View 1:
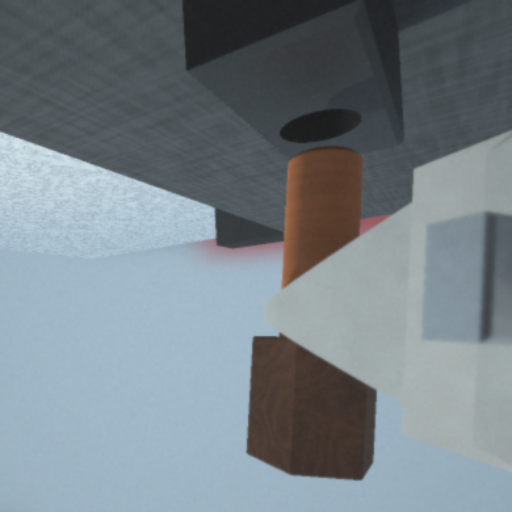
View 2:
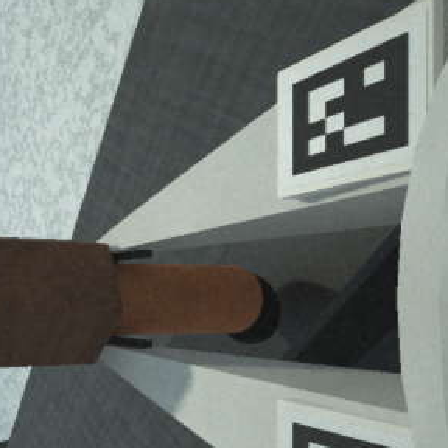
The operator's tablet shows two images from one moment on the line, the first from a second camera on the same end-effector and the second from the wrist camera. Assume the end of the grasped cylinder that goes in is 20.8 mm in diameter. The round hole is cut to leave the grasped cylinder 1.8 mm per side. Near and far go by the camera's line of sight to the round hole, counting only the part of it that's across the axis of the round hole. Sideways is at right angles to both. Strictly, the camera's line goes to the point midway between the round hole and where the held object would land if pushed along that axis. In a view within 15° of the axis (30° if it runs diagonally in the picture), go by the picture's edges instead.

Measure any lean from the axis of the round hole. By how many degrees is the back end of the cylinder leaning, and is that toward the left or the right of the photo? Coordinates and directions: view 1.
6°, toward the left.

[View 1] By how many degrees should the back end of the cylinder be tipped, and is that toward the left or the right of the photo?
6°, toward the right.

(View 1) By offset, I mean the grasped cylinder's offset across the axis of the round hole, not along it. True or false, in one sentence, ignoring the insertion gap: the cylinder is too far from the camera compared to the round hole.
False, it is not too far from the camera.

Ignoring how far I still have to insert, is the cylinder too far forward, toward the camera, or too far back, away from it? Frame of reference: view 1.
It's too far forward.

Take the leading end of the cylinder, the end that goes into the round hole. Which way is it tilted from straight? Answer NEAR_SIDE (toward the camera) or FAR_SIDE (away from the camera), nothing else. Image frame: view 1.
FAR_SIDE

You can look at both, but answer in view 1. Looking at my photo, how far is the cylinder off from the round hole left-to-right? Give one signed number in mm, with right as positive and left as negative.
+1.1 mm

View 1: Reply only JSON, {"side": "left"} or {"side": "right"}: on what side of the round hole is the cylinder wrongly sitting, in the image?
{"side": "right"}
